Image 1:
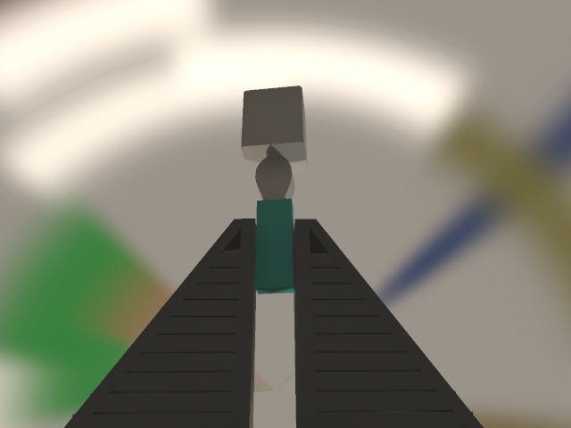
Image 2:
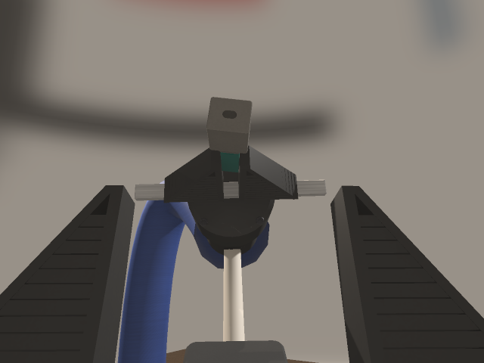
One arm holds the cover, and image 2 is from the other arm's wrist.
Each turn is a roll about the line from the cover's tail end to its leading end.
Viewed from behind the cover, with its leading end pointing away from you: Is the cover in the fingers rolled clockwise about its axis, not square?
no

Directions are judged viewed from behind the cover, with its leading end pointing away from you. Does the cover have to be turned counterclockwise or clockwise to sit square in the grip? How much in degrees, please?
8° clockwise

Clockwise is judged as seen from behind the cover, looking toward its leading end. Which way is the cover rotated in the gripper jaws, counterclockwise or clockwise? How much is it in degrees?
8° counterclockwise
